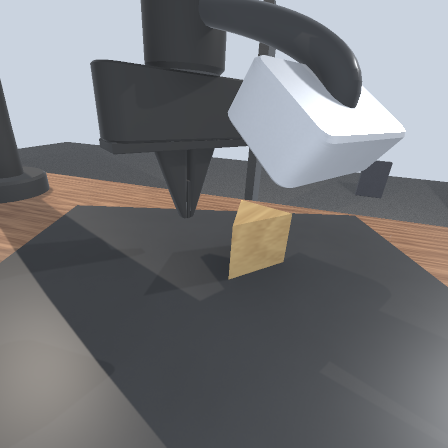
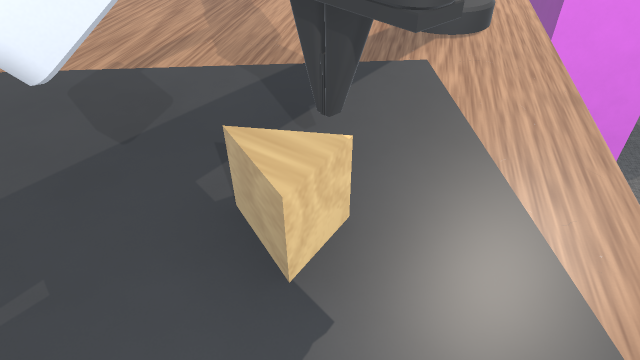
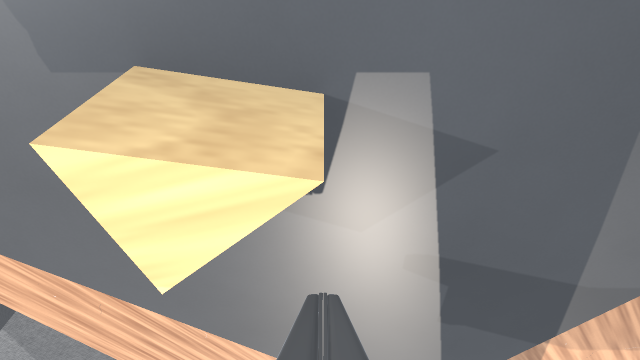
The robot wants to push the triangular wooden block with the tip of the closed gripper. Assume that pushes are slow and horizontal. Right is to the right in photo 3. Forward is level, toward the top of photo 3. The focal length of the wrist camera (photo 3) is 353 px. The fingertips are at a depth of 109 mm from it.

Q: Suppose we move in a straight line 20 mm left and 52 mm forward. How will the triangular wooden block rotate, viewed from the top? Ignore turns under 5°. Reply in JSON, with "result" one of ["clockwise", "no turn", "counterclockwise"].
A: {"result": "counterclockwise"}
